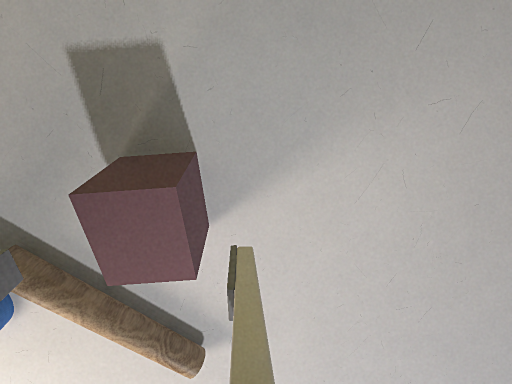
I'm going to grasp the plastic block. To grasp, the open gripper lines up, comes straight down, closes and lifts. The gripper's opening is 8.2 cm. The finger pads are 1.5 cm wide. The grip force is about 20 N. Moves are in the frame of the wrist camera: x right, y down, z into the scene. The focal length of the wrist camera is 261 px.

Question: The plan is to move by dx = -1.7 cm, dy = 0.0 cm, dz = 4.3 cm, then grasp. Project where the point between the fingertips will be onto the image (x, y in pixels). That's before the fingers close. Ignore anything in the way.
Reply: [134, 241]

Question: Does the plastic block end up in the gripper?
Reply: No

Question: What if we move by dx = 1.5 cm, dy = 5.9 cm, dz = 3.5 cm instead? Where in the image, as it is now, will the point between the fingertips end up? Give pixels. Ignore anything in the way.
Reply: [187, 357]

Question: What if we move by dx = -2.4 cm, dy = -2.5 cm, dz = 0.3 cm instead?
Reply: [69, 196]

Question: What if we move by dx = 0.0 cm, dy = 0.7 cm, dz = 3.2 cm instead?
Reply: [156, 258]
